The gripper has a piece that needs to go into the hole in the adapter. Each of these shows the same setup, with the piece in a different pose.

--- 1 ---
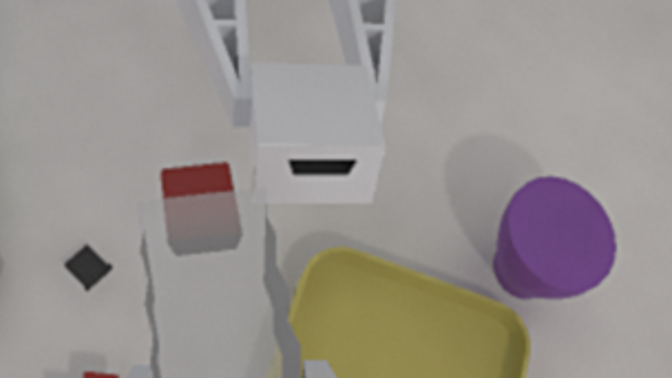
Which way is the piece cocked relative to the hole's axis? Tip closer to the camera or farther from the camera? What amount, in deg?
closer, 1 degree
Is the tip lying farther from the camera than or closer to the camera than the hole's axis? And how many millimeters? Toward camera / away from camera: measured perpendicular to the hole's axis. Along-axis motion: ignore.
closer, 2.5 mm
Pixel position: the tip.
(195, 172)
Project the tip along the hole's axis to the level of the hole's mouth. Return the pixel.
(195, 169)

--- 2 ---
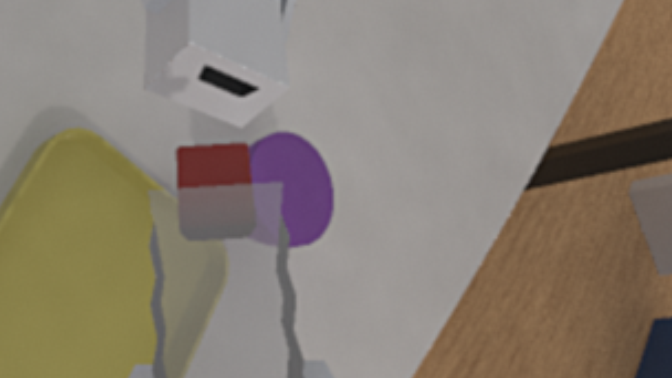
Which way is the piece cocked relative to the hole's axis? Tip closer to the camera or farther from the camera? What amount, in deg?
farther, 2 degrees
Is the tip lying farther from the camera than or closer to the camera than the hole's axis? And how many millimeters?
closer, 1.8 mm
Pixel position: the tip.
(212, 151)
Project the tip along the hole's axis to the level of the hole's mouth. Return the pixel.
(209, 78)

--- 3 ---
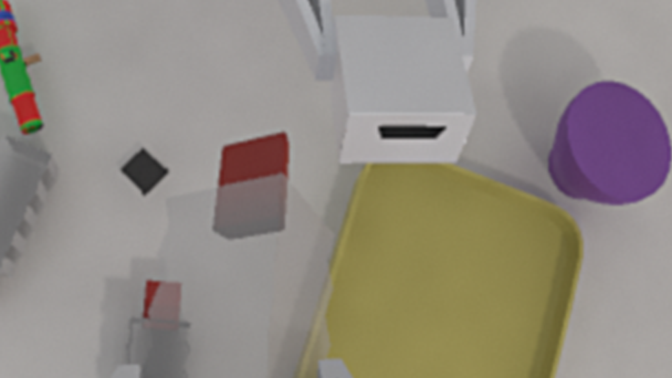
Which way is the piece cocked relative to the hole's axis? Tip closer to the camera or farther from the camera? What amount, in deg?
farther, 1 degree
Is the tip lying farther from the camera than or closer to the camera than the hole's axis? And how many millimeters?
closer, 7.3 mm
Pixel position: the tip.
(258, 144)
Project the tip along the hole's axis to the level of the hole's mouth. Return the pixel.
(257, 130)

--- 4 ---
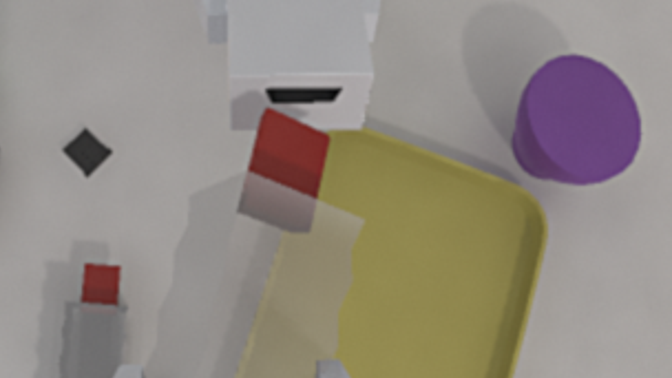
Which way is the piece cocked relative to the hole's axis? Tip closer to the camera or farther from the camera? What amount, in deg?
closer, 10 degrees
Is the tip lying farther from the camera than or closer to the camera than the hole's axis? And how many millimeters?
farther, 0.6 mm
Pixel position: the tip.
(293, 124)
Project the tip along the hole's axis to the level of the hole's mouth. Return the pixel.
(291, 98)

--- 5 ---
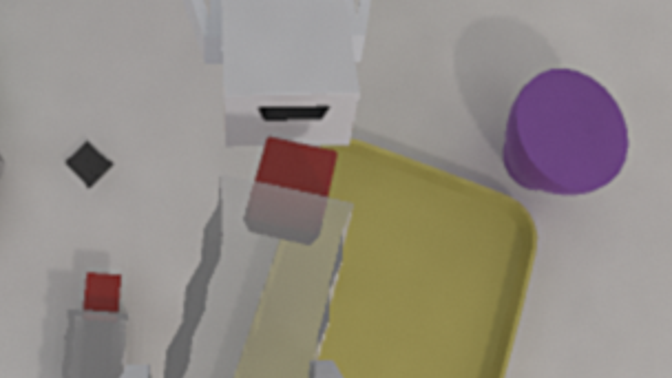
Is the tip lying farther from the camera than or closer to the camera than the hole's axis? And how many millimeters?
farther, 1.9 mm
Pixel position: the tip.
(301, 149)
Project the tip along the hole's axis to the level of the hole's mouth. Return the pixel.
(299, 118)

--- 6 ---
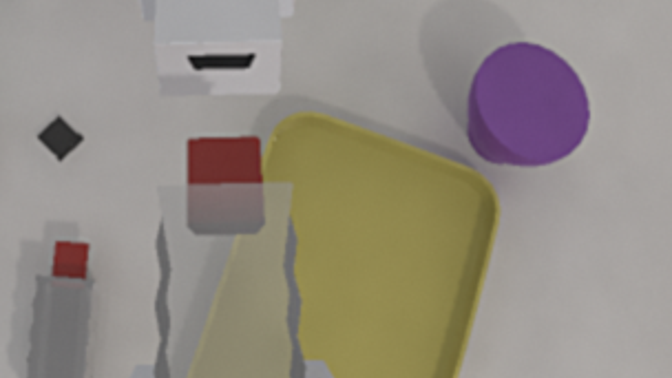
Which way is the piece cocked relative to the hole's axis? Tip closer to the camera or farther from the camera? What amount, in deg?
0 degrees
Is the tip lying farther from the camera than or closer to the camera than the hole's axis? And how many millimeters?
0.0 mm
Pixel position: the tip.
(223, 143)
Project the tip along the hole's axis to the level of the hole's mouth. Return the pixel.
(221, 62)

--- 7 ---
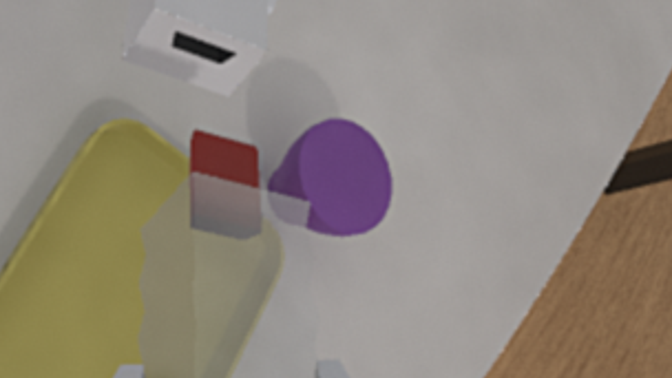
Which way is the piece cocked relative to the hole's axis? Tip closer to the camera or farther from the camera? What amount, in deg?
closer, 2 degrees
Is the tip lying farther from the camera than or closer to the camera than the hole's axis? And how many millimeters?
farther, 2.4 mm
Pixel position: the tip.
(221, 143)
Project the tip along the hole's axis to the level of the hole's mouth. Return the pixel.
(223, 56)

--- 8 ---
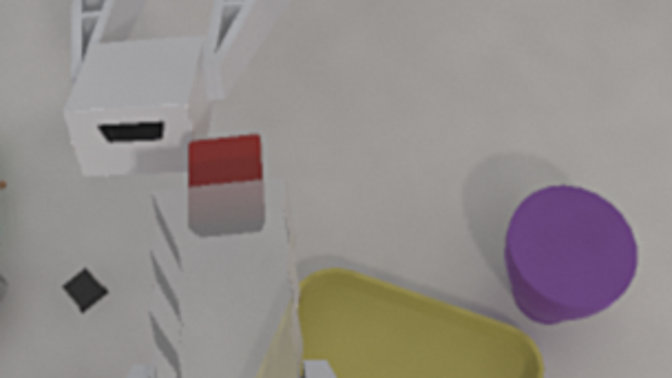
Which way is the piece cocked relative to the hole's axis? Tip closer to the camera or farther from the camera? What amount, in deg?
closer, 15 degrees
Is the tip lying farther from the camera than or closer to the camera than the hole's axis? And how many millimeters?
closer, 7.5 mm
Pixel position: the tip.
(225, 143)
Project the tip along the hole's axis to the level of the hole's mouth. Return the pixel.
(228, 128)
